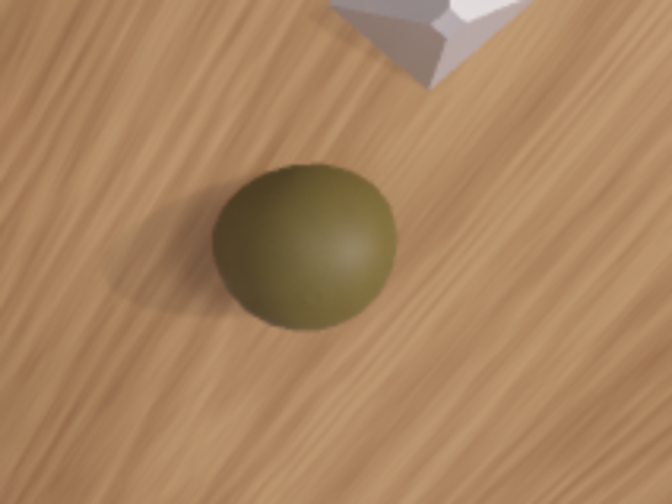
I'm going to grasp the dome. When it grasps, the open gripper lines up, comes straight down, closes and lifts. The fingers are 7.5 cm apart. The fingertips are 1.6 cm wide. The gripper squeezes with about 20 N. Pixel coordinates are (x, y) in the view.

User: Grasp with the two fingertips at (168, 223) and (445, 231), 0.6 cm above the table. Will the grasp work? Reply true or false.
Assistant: true
